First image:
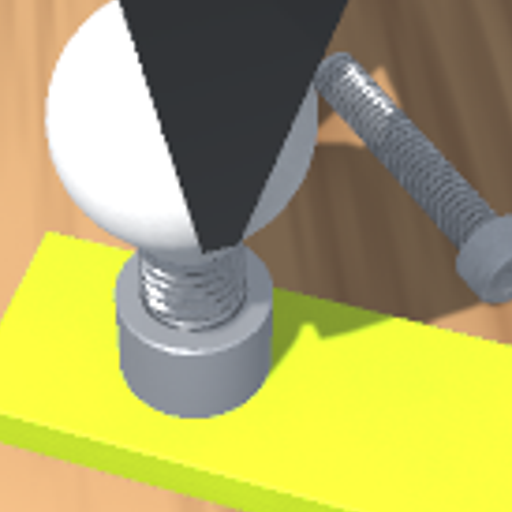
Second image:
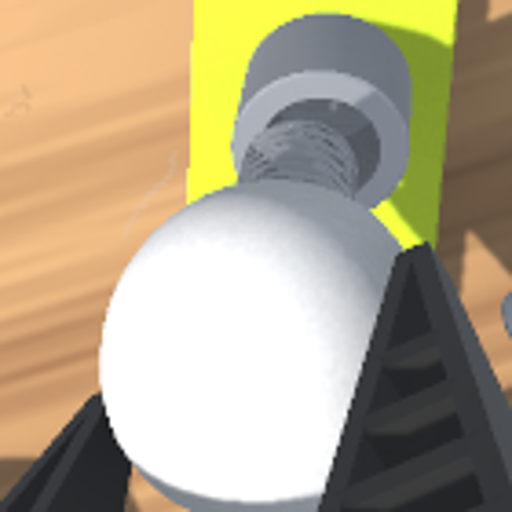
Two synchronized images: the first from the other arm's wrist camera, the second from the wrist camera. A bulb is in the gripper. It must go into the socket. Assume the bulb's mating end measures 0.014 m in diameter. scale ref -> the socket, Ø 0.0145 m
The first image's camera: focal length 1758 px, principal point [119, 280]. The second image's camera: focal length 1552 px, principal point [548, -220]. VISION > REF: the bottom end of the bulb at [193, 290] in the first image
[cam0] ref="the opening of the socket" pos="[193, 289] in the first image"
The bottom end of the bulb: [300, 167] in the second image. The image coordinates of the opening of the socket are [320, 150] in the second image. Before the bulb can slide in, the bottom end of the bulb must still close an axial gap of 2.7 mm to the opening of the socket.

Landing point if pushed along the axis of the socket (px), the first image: [193, 302]
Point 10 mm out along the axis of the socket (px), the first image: [192, 240]
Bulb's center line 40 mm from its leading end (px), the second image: [259, 398]
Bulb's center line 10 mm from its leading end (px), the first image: [190, 241]

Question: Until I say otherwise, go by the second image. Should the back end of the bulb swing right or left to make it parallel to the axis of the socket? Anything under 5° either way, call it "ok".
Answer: ok
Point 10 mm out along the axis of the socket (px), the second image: [314, 199]
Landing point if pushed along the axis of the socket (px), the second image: [302, 155]
